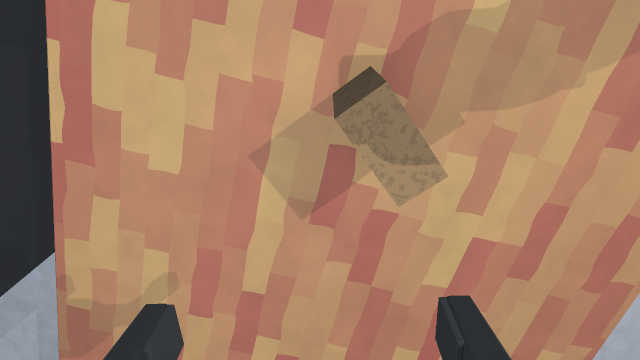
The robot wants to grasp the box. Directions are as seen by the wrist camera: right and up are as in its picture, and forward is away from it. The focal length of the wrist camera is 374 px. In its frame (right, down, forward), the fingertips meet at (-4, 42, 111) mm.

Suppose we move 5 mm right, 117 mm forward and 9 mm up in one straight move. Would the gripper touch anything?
No.
